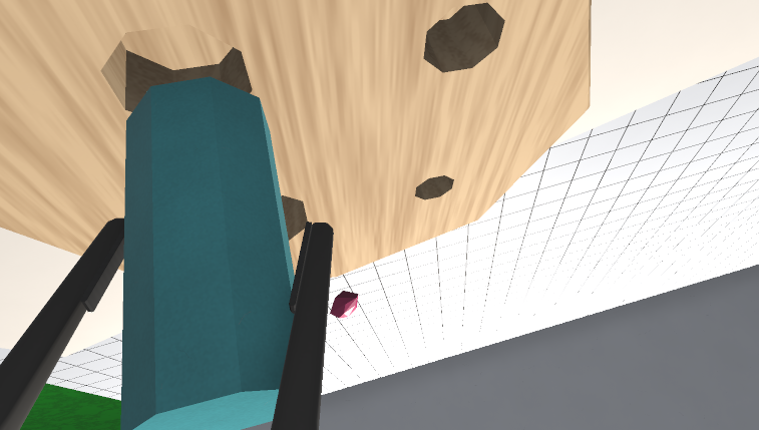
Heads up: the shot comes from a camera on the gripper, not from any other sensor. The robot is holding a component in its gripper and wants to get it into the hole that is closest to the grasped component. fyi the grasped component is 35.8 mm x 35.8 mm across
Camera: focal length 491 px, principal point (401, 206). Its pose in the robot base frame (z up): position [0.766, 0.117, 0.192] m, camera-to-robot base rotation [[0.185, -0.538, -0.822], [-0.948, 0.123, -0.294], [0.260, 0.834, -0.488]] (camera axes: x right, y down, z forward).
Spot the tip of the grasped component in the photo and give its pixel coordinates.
(202, 126)

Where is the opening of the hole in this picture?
(181, 81)

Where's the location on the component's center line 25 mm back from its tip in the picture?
(208, 197)

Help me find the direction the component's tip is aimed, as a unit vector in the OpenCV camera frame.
[-0.26, -0.83, 0.49]

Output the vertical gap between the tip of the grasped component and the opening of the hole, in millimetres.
16.5

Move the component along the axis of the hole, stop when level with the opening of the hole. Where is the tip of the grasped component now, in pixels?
(199, 85)

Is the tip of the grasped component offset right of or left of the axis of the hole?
Right

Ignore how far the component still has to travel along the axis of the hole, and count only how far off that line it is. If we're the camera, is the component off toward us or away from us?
away from us

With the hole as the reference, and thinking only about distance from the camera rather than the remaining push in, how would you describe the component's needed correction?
Closer to the camera

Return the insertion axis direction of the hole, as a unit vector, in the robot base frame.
[0.00, 0.00, -1.00]

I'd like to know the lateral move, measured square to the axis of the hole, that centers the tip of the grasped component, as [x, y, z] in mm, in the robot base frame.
[2.2, 4.6, 0.0]

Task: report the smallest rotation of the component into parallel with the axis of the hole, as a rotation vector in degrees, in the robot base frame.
[0, 0, 0]

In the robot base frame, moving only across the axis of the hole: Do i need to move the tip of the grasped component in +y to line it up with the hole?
Yes

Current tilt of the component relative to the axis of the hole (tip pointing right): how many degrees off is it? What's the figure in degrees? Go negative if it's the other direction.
0.0
